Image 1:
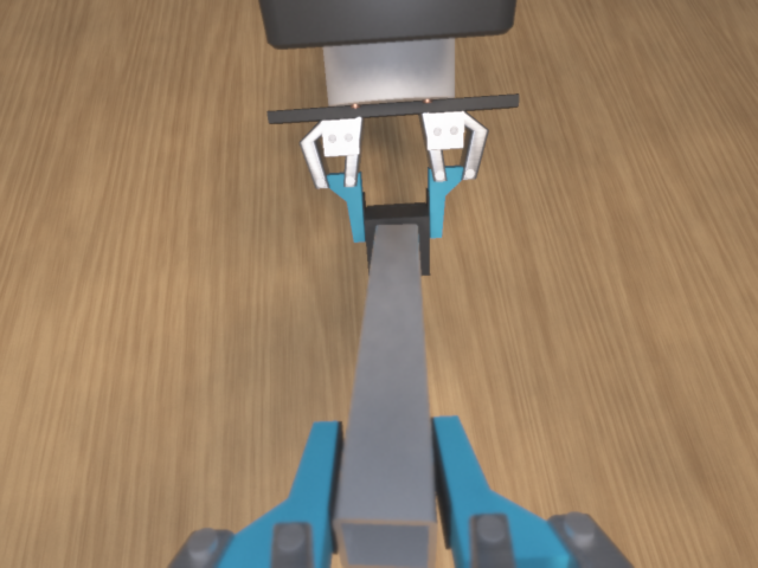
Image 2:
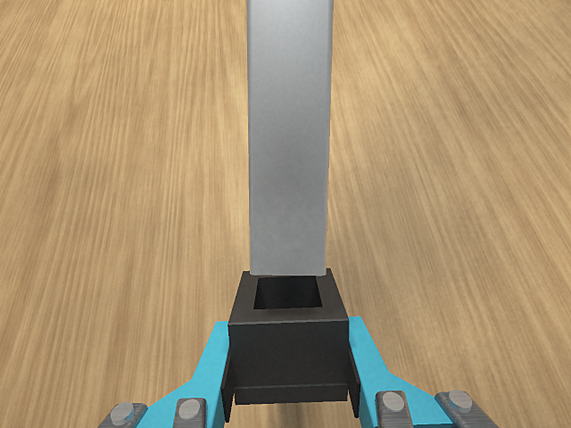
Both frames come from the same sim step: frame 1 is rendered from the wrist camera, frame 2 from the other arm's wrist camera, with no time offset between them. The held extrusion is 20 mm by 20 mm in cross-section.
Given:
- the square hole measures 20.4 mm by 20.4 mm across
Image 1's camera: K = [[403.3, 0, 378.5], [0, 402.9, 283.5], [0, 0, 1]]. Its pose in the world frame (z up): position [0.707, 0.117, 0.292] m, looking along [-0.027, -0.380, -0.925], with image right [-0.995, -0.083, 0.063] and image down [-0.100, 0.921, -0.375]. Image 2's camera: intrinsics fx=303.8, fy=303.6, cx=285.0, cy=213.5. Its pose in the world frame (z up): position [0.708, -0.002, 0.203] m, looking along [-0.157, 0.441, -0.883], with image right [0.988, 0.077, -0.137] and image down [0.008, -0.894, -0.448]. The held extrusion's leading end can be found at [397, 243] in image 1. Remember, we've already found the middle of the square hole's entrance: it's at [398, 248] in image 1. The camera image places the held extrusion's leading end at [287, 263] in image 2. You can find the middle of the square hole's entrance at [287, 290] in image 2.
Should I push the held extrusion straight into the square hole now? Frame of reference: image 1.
Not yet. Swing the held extrusion's rear end 2° to the right and 6° toward the viewer, pivoting on its tip. Shift the held extrusion 7.8 mm away from the viewer. Then slide it straight in.
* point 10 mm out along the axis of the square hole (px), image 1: [398, 256]
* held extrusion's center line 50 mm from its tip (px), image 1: [395, 302]
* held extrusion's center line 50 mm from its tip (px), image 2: [289, 81]
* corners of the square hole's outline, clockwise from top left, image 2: [258, 277], [315, 275], [322, 307], [253, 309]
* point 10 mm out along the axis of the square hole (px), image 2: [286, 262]
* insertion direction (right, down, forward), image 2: [0.03, 0.97, 0.25]
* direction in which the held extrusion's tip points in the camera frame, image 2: [-0.01, 0.99, 0.15]
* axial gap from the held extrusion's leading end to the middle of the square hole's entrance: 13.2 mm
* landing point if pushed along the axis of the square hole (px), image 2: [289, 303]
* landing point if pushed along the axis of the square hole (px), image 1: [396, 234]
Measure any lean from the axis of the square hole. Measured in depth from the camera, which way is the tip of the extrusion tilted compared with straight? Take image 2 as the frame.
Toward the camera
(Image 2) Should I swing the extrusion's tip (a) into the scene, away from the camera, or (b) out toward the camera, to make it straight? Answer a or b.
a
